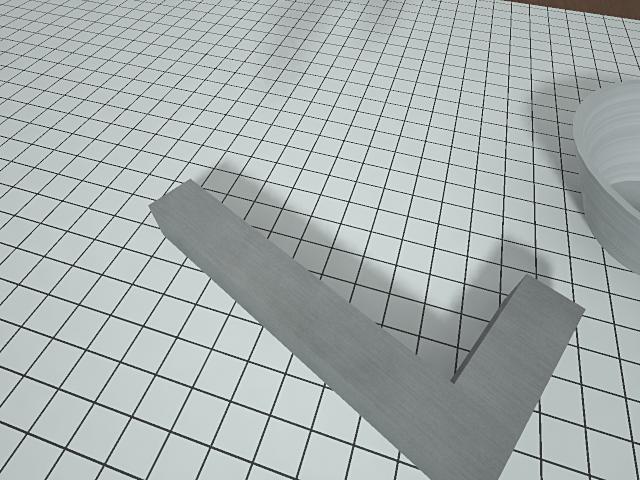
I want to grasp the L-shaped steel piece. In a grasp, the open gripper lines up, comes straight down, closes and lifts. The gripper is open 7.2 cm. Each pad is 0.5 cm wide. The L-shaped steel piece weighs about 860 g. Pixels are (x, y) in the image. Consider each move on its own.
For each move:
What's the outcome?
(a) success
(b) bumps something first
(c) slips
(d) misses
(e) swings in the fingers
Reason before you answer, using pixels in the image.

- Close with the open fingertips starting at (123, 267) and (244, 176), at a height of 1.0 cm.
Way in: clear.
The fingers overlap it by 1.2 cm from their tips.
Width at the pads: 2.2 cm
Once gripped, the pads press on it head-on.
Weight: about 860 g
Center of mass: (352, 323), 9.2 cm horizontally from the middle of where it's gripped
That's more twist than the pads can resist.
Answer: e

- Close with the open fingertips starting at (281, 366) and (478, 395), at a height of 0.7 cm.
Way in: a finger hits the L-shaped steel piece at (498, 391).
Answer: b
